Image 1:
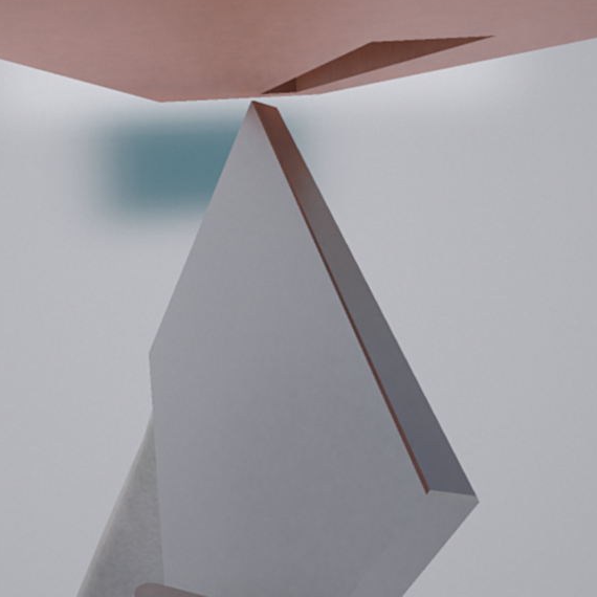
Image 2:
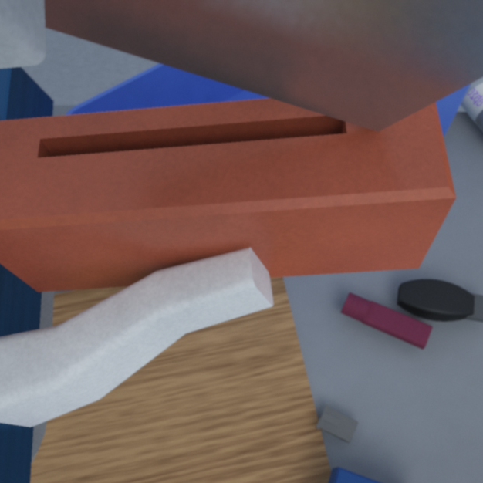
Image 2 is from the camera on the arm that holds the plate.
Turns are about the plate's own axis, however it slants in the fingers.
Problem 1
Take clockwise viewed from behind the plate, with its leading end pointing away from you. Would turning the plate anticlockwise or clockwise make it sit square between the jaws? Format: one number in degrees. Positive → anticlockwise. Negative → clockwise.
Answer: +15

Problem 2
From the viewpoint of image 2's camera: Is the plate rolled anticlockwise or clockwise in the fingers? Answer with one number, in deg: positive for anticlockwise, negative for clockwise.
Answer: -15

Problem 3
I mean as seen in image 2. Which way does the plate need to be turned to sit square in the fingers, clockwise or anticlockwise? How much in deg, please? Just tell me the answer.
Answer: Anticlockwise, 15 degrees
